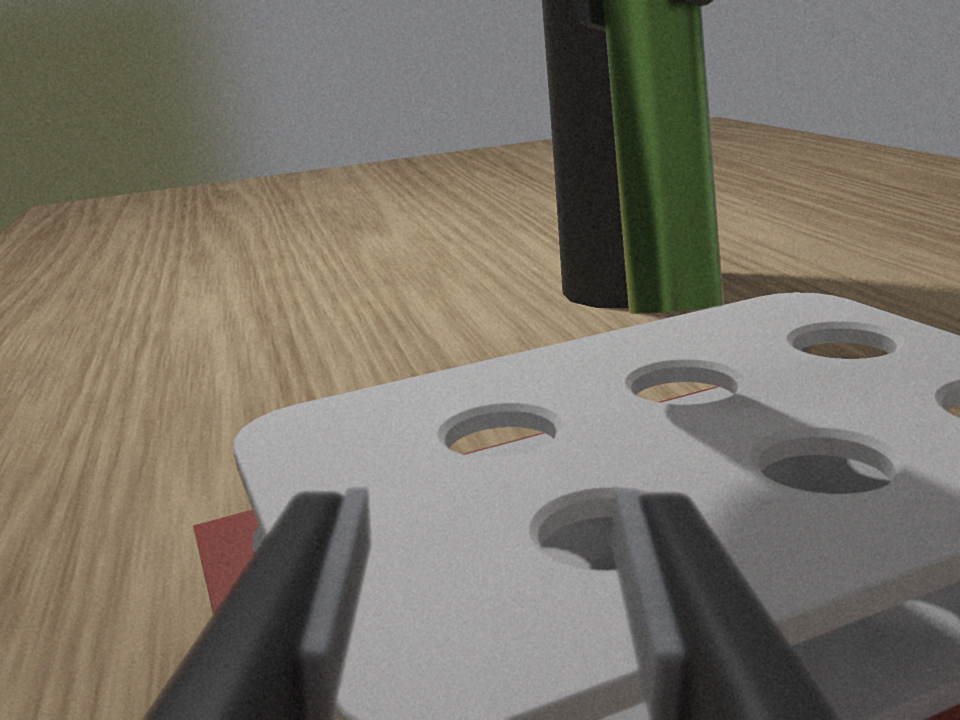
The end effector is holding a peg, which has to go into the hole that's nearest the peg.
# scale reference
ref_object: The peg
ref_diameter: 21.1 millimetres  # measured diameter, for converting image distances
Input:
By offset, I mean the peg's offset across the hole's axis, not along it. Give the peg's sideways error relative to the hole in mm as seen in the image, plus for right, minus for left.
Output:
-1 mm
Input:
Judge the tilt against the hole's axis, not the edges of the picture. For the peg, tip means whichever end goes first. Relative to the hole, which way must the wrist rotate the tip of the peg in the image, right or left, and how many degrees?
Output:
Left, 3 degrees
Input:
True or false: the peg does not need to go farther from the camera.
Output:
False
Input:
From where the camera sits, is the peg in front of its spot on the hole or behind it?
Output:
in front
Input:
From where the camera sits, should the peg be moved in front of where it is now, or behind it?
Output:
behind
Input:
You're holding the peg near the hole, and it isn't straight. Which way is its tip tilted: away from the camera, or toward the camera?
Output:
toward
